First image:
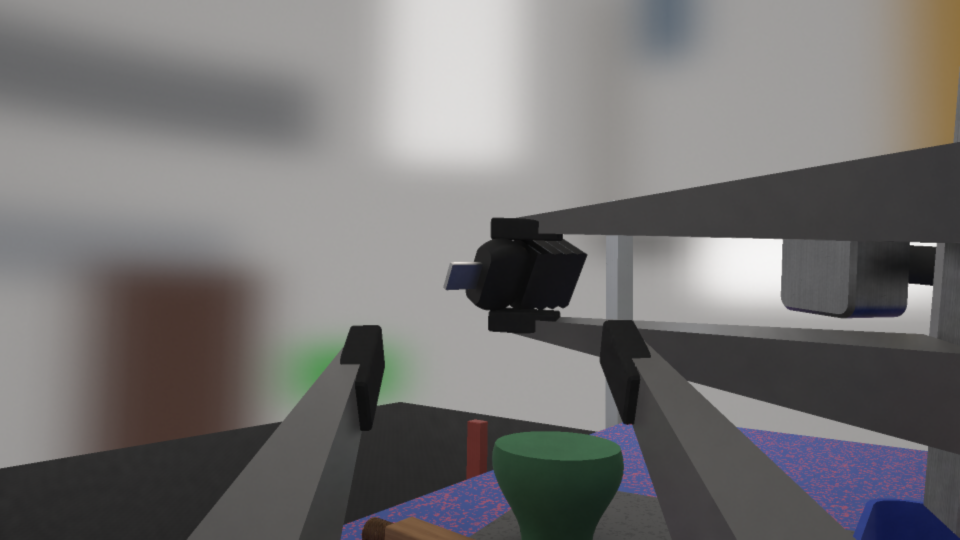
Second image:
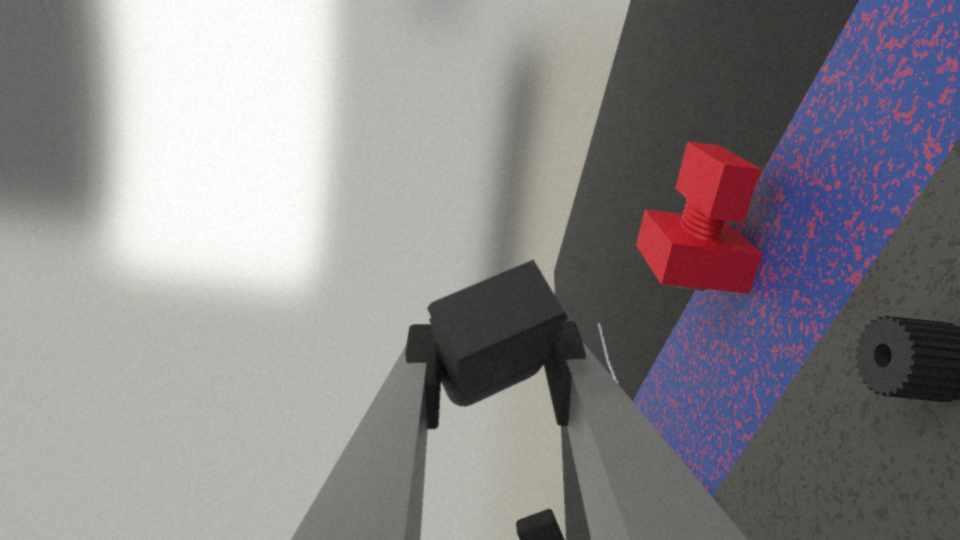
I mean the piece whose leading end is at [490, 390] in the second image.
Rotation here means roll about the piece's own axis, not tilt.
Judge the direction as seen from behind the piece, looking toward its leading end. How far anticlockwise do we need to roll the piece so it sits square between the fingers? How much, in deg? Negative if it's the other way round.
-24
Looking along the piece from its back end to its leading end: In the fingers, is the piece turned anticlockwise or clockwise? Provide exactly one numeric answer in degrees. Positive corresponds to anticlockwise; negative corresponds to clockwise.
24
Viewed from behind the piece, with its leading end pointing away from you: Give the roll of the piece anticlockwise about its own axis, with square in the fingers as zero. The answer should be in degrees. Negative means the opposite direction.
24
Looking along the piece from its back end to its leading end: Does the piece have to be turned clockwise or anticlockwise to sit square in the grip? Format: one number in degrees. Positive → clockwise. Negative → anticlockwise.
24
